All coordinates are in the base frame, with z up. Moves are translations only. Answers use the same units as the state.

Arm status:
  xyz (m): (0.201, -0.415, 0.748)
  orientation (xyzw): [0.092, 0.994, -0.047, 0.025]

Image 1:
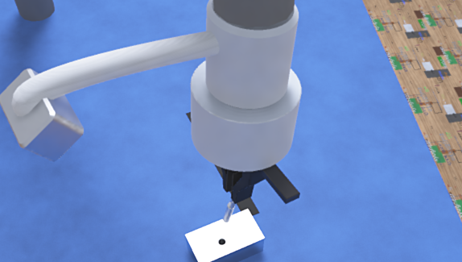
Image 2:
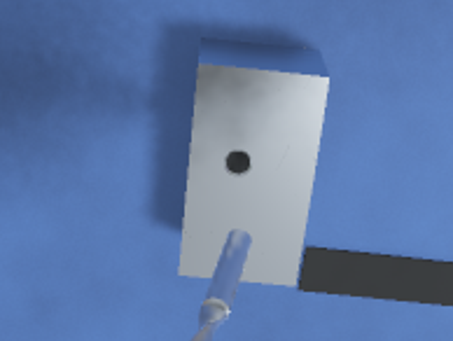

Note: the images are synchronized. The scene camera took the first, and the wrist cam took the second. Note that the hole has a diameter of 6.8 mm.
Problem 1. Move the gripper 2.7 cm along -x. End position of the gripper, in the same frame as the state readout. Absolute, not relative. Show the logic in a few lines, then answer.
Now at (0.201, -0.415, 0.748)
Move by (-0.027, 0.000, 0.000)
x: 0.201 - 0.027 = 0.174
y: -0.415 + 0.000 = -0.415
z: 0.748 + 0.000 = 0.748
Answer: (0.174, -0.415, 0.748)
